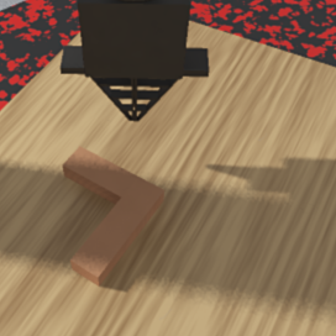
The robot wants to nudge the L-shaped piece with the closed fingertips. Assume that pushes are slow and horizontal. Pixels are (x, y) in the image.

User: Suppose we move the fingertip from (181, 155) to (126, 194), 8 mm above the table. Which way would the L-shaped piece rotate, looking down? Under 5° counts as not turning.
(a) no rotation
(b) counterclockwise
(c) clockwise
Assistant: a
